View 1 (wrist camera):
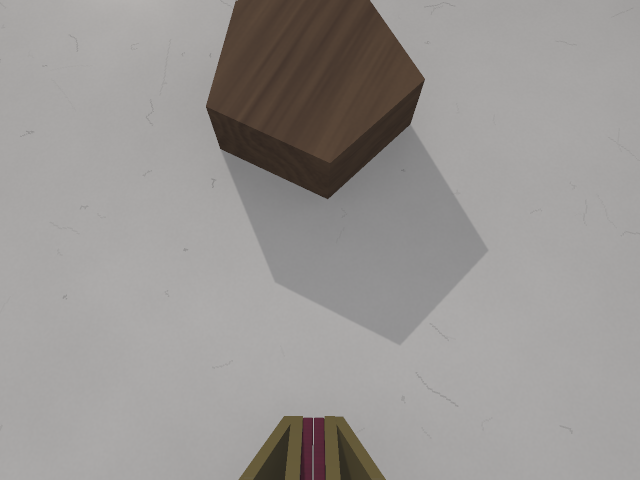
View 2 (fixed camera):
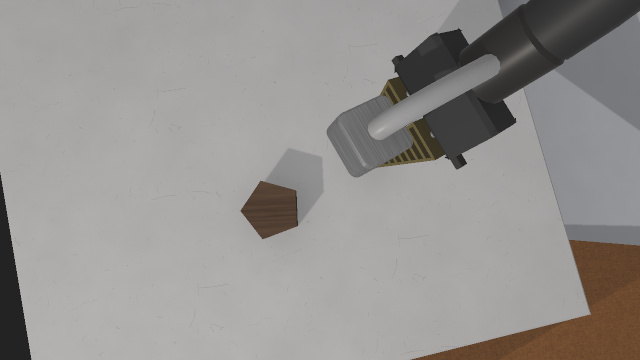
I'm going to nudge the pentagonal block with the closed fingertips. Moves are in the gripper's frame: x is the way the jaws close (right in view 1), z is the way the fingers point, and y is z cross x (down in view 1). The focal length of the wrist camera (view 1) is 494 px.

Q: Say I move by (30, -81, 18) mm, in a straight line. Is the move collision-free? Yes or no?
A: Yes

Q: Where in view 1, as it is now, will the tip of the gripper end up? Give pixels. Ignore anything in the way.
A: (474, 31)

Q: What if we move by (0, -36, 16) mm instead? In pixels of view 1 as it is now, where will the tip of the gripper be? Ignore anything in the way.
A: (315, 257)

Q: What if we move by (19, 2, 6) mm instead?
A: (399, 436)
